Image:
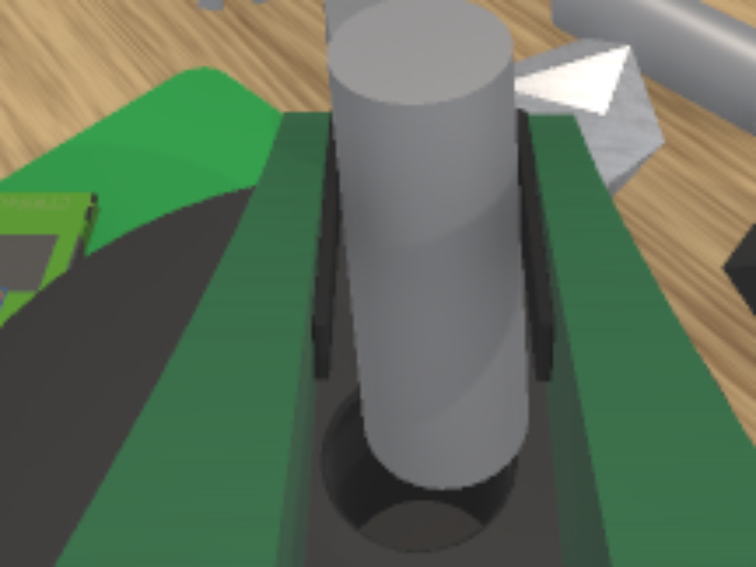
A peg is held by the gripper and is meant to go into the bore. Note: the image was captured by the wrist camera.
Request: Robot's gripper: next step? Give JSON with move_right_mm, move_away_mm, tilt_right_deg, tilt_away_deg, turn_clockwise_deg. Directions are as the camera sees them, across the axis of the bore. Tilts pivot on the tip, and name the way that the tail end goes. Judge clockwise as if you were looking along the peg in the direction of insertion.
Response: {"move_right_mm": -3.6, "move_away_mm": 0.7, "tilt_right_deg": 2, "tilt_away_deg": -4, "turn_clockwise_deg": 0}

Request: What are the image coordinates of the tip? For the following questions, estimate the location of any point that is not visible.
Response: [445, 413]

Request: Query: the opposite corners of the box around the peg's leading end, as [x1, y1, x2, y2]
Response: [364, 346, 528, 488]

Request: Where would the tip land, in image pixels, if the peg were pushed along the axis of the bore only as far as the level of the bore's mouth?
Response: [446, 457]

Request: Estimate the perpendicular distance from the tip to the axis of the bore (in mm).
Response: 4 mm
